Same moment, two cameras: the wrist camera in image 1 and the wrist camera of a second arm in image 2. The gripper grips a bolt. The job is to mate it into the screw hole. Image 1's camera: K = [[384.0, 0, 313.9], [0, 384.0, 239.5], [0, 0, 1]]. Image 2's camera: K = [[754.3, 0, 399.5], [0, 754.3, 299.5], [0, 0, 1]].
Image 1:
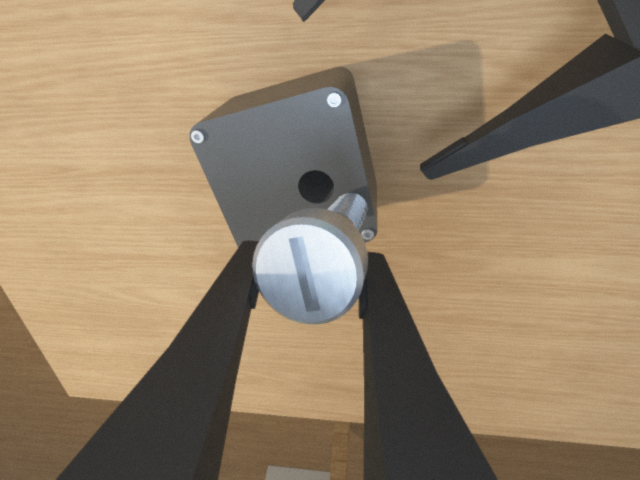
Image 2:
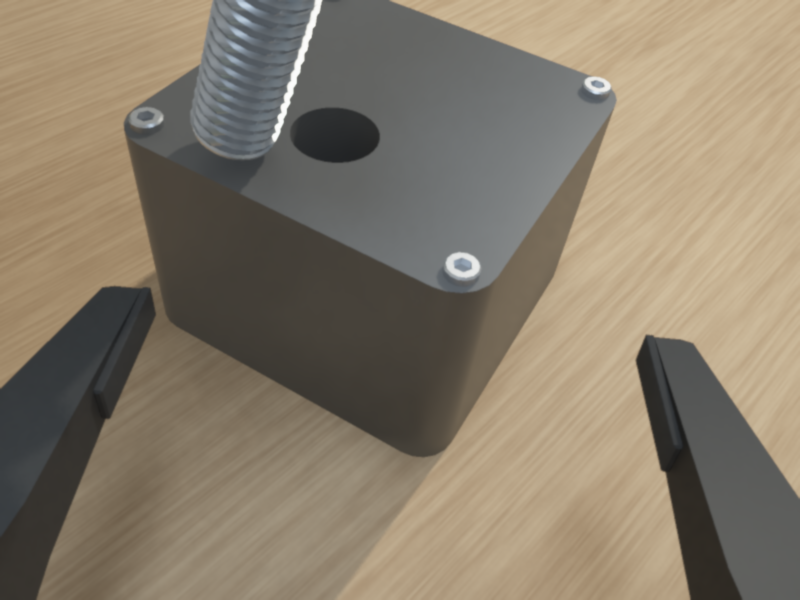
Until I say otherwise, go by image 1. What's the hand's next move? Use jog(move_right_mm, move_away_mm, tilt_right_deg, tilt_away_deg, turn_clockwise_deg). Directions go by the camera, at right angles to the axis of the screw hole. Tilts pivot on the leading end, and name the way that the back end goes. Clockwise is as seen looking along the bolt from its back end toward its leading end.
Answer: jog(-18.6, -5.5, 8, 15, 0)
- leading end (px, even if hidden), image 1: (351,208)
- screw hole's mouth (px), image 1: (316,187)
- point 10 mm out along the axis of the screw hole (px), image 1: (313,196)
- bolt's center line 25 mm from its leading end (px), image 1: (343,220)
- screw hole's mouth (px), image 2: (335,134)
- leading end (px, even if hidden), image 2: (233,129)
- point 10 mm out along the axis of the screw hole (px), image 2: (336,89)
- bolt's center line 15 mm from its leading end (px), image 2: (249,67)
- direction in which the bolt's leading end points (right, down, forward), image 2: [-0.35, 0.51, 0.78]
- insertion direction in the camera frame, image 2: [-0.09, 0.65, 0.75]
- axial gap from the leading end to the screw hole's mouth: 4.2 mm
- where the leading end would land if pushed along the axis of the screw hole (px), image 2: (235,147)
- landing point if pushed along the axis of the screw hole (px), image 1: (351,204)
